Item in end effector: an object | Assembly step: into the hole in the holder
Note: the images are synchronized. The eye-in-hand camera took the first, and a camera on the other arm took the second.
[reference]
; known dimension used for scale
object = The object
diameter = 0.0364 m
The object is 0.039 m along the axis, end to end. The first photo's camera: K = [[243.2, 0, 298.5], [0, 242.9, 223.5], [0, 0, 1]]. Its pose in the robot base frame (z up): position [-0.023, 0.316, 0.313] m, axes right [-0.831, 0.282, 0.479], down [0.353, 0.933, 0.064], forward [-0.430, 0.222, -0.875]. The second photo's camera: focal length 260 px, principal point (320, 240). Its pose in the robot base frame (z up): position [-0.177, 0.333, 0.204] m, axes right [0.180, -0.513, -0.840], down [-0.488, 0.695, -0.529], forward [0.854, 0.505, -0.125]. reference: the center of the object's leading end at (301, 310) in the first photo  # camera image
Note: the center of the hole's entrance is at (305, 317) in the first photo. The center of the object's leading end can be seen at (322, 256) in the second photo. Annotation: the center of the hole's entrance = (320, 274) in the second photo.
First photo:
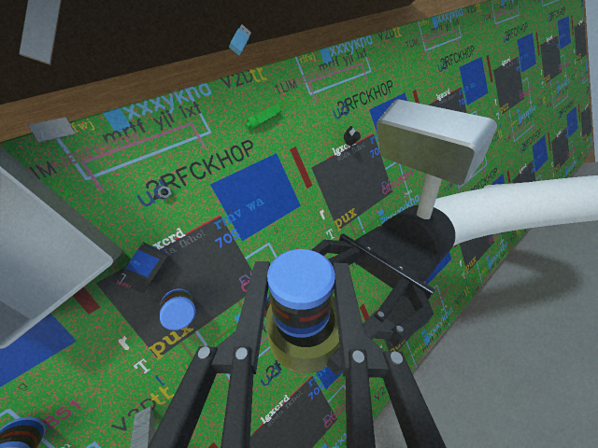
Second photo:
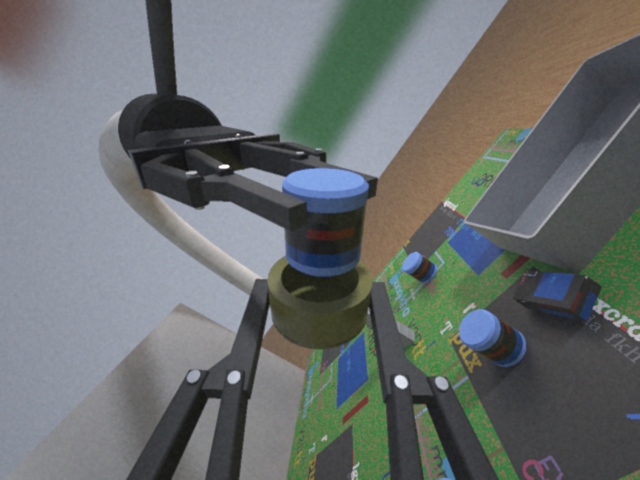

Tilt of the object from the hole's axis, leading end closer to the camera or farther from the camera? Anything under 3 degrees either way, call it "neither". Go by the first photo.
neither
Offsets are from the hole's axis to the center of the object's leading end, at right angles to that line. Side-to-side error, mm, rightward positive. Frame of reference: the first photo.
-3 mm
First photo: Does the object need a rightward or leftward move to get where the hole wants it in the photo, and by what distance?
Rightward, 3 mm
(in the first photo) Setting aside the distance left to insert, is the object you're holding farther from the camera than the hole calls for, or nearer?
Nearer
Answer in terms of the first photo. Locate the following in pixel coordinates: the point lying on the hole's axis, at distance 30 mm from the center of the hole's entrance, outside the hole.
(306, 290)
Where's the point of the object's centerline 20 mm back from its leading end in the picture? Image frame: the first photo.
(301, 291)
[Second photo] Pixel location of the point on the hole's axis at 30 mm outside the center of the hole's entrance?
(321, 221)
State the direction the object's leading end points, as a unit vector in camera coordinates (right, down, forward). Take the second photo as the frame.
[-0.02, 0.87, 0.49]
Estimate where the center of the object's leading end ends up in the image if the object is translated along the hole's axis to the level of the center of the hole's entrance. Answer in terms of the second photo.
(322, 271)
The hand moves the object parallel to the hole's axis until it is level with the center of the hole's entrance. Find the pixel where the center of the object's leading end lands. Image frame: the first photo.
(301, 318)
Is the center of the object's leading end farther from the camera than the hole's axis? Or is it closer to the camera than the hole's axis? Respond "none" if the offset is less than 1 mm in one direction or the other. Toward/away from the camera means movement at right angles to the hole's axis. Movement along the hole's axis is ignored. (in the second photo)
farther
